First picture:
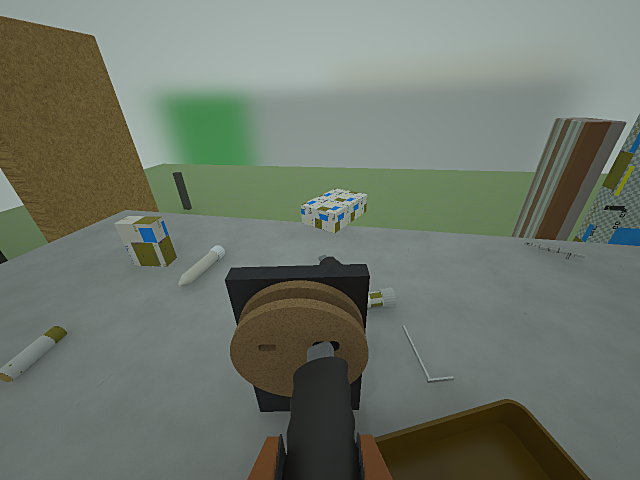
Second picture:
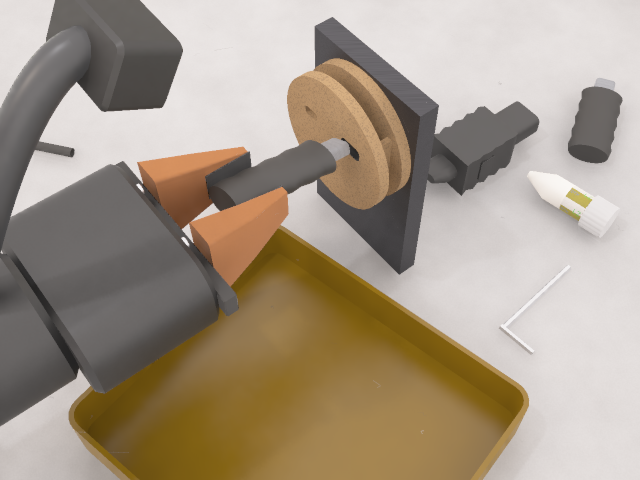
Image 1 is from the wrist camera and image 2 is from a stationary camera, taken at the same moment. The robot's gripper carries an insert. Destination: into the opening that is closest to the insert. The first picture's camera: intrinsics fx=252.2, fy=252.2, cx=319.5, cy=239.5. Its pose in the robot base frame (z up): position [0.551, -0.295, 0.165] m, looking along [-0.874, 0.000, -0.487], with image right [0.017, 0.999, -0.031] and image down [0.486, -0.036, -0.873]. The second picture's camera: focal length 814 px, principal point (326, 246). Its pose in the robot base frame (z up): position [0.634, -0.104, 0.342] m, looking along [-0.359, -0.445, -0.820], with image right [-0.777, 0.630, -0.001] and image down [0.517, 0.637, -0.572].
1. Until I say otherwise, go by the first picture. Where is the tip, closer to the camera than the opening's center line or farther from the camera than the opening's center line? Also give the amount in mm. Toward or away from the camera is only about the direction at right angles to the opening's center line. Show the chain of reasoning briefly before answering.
The first picture: tip at (320, 348), opening at (325, 346)
The second picture: tip at (341, 145), opening at (350, 149)
Let g be the gap along the axis, d the offset away from the first picture's camera, and s the offset to the right in the first picture
s ≈ -2.9 mm
In the first picture it looks 1.1 mm out along the axis: 0.79 g + 0.62 d + 0.01 s = 1.1
In the second picture it looks -3.4 mm across the axis (down is positive): 0.55 d + 0.84 s = -3.4
Solving: g = 2.8 mm, d = -1.8 mm
Answer: closer, 1.8 mm

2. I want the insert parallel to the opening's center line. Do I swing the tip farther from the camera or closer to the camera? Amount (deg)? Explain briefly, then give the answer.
Tip at (320, 348)
30 mm back along its center line: (320, 409)
If it were straight, that would be at (320, 416)
The difference has a component of 5.8 px closer to the camera
At about 1.42 px/mm, that's 5.8 / 1.42 = 4.1 mm
Its back end leans asin(4.1 / 30) = 8° that way, so its tip points farther from the camera
Answer: closer, 8 degrees

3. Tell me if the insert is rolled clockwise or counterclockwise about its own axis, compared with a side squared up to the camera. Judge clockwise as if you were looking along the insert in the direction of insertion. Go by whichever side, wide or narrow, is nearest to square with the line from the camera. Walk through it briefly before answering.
Across its tip, its midline runs from (309, 353) to (331, 344)
Square to the camera, that would run from (307, 348) to (332, 348)
So it's rolled about 26° counterclockwise
Answer: counterclockwise

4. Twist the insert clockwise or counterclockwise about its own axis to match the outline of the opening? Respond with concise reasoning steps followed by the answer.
Across its tip, its midline runs from (309, 353) to (331, 344)
Matched to the opening, that would run from (307, 349) to (332, 348)
So it's rolled about 25° counterclockwise
Answer: clockwise

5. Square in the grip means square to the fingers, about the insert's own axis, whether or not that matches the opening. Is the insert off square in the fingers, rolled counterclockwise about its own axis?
yes
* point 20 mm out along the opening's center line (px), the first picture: (327, 385)
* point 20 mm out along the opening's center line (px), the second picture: (316, 169)
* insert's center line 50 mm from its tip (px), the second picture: (252, 188)
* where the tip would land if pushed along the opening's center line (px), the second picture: (346, 143)
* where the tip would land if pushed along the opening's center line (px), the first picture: (320, 343)

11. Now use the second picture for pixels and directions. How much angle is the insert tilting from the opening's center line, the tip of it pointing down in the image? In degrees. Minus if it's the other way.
4

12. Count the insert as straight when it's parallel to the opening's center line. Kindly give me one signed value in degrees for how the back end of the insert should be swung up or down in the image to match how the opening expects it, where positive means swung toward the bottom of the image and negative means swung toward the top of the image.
+4°
